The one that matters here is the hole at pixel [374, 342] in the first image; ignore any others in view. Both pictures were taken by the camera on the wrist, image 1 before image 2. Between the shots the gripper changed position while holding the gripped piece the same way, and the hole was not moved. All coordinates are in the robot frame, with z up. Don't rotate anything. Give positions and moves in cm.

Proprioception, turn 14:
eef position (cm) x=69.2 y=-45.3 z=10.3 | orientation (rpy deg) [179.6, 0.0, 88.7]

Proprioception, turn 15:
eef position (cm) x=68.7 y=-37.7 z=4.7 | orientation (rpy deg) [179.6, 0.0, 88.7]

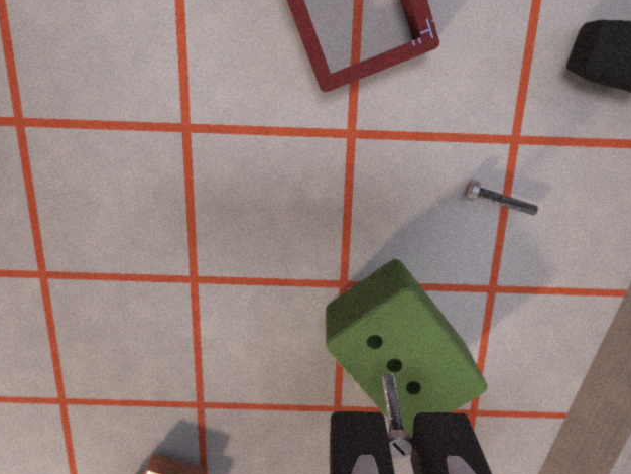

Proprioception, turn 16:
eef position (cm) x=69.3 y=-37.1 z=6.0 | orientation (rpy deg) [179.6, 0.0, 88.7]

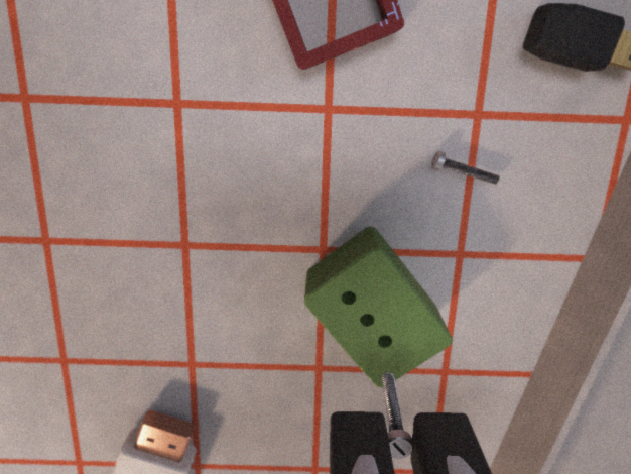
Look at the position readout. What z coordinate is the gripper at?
6.0
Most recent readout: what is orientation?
[179.6, 0.0, 88.7]
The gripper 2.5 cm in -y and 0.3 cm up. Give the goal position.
x=69.3 y=-39.6 z=6.3
